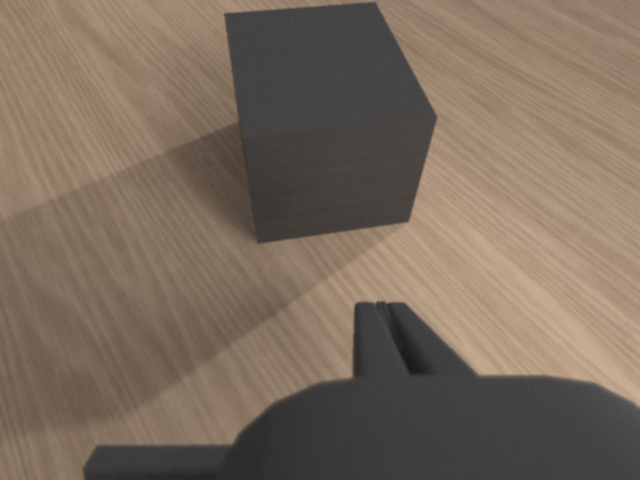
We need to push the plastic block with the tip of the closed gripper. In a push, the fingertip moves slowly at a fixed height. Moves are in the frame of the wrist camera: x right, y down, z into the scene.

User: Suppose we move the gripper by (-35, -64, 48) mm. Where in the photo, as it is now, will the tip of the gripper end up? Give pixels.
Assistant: (275, 142)

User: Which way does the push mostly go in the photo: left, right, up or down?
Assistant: up

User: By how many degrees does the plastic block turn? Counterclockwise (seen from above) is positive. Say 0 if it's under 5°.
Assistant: -24
